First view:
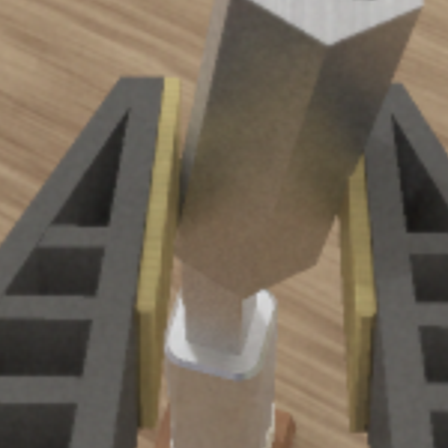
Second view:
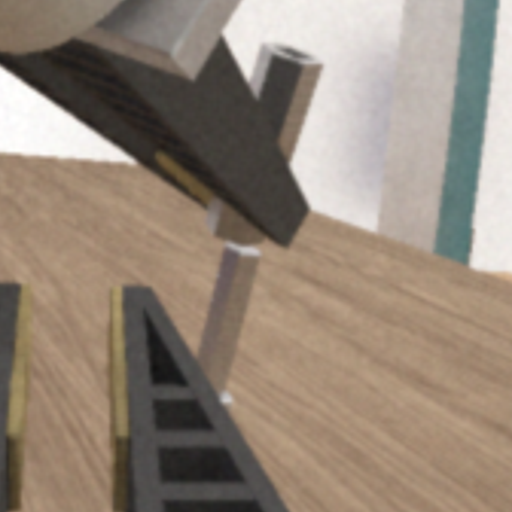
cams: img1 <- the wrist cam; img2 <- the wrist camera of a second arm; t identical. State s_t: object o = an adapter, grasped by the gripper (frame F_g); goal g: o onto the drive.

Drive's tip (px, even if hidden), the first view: [217, 160]
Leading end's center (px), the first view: [245, 223]
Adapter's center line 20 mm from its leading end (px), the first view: [278, 112]
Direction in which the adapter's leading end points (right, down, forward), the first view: [-0.15, 0.53, 0.83]
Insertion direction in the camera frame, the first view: [-0.03, 0.57, 0.82]
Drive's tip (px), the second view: [243, 247]
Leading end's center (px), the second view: [233, 233]
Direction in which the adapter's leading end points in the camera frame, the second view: [-0.25, 0.89, 0.39]
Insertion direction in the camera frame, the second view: [-0.20, 0.94, 0.28]
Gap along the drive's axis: 5 mm
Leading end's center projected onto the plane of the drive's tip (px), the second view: [228, 255]
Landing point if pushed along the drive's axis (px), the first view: [245, 249]
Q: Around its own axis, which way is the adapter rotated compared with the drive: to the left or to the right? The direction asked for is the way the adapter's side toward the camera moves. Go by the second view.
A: Right
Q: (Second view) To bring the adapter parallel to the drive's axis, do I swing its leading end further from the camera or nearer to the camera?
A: Nearer
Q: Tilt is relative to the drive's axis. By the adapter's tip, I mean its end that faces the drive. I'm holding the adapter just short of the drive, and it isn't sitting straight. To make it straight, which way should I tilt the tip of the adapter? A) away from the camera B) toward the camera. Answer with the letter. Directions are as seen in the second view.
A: B
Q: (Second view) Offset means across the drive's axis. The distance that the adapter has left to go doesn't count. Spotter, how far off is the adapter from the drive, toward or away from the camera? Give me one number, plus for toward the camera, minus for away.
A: +8 mm
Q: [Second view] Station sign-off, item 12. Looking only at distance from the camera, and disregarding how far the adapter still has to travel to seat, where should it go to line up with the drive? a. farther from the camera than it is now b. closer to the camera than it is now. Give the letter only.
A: a
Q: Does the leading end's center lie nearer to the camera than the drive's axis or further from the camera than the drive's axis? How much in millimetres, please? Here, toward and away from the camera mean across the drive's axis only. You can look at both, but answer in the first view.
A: Nearer, 9 mm
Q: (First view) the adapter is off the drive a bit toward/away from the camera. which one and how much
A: toward, 9 mm
